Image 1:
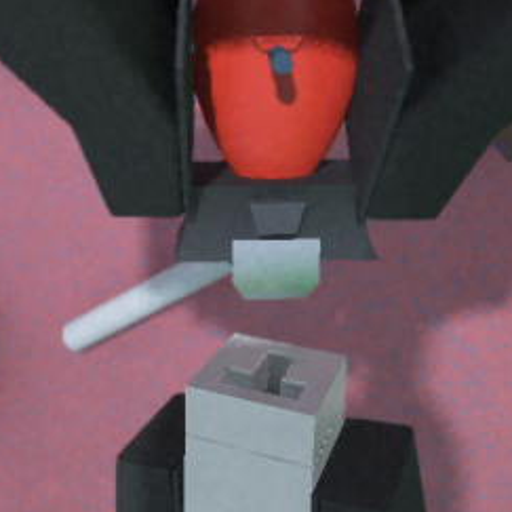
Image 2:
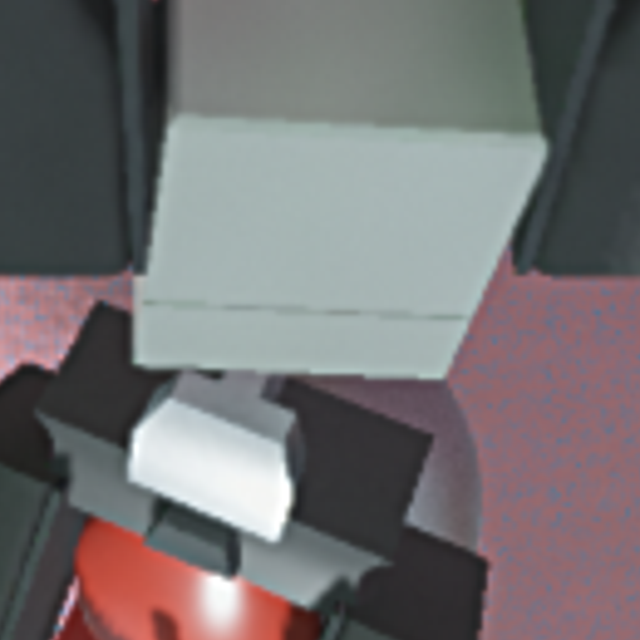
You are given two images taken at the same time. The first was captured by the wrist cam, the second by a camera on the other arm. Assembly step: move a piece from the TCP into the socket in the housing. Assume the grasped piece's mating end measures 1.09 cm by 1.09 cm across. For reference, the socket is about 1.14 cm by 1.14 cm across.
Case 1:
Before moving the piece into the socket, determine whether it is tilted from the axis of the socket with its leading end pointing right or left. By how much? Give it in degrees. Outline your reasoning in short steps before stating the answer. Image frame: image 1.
Leading end at (272, 284)
30 mm back along its center line: (274, 65)
If it were straight, that would be at (280, 62)
The difference has a component of 5.8 px left
At about 7.94 px/mm, that's 5.8 / 7.94 = 0.7 mm
Its back end leans asin(0.7 / 30) = 1° that way, so its leading end points right
So: 1 deg right

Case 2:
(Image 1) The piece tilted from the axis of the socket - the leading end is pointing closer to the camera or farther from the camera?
farther

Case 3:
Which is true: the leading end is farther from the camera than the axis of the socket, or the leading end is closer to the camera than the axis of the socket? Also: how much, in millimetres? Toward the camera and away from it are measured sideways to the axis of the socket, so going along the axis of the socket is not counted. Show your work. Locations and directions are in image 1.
Image 1: leading end at (272, 284), socket at (270, 370)
Image 2: leading end at (246, 375), socket at (284, 237)
Let g be the gap along the axis, d the offset away from image 1's camera, and s the offset to the right in image 1
s ≈ 0.0 mm
In image 1 it looks 11.1 mm out along the axis: 0.89 g + 0.46 d = 11.1
In image 2 it looks 9.4 mm out along the axis: 0.54 g - 0.84 d - 0.05 s = 9.4
Solving: g = 13.7 mm, d = -2.4 mm
So: 2.4 mm closer

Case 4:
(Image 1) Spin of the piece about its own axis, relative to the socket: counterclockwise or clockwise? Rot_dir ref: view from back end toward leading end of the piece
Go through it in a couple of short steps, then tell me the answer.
Across its leading end, its midline runs from (243, 284) to (301, 284)
Matched to the socket, that would run from (245, 279) to (300, 289)
So it's rolled about 23° counterclockwise
So: counterclockwise
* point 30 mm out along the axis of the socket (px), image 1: (277, 163)
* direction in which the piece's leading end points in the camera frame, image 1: [0.01, 0.96, 0.27]
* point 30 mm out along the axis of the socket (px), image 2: (229, 447)
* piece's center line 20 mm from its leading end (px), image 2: (212, 523)
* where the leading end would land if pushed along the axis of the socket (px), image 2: (274, 270)
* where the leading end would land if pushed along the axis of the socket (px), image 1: (269, 378)
